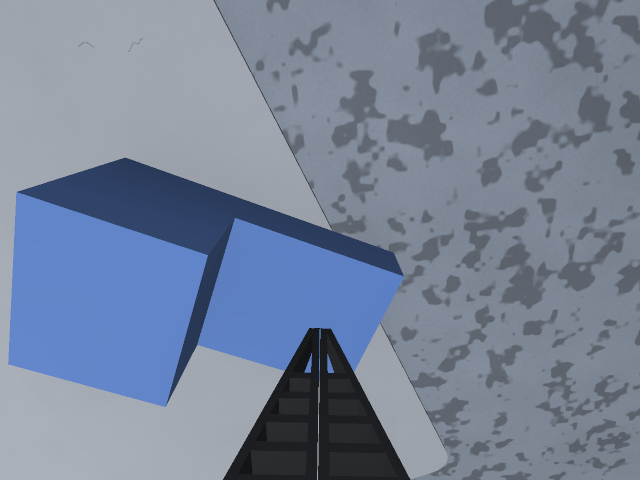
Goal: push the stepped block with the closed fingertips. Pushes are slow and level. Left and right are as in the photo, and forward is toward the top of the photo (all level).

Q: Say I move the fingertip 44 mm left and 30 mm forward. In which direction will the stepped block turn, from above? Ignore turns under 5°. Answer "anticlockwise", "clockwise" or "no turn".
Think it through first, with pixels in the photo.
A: The push goes from [319, 335] to [161, 244].
In the photo, it goes mostly left.
The center of mass is at [203, 281]. Projected to the push's height, it's at [195, 294].
The push's line passes above the center of mass.
Pushing left, above the center of mass, turns it counterclockwise.
Answer: anticlockwise

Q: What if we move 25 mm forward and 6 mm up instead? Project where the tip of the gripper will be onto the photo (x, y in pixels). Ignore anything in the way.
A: [319, 272]

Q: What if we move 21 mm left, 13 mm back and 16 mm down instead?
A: [261, 338]
